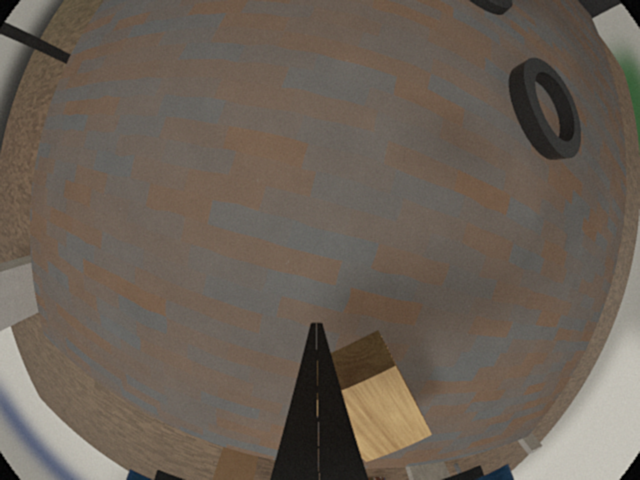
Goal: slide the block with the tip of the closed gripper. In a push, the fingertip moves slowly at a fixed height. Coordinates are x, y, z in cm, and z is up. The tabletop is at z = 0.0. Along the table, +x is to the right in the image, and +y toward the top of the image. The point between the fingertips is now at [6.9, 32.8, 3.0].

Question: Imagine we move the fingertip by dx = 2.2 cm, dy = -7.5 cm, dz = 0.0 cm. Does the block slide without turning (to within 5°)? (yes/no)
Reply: no

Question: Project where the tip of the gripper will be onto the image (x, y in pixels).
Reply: [345, 404]

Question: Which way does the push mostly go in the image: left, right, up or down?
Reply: down

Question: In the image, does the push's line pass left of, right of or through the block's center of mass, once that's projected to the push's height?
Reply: Left of it

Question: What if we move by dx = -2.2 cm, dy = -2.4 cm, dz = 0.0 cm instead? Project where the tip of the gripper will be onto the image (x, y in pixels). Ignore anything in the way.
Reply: [283, 355]

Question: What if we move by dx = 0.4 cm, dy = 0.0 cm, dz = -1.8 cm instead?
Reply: [322, 313]
